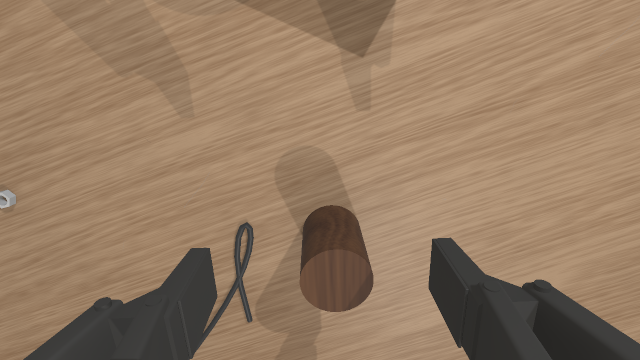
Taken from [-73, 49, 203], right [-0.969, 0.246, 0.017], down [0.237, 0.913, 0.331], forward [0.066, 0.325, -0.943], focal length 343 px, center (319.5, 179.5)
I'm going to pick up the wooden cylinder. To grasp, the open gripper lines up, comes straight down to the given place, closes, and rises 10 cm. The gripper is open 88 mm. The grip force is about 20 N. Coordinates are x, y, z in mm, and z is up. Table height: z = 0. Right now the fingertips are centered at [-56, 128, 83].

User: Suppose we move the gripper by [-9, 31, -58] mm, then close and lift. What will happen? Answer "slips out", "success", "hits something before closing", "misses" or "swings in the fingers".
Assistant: success
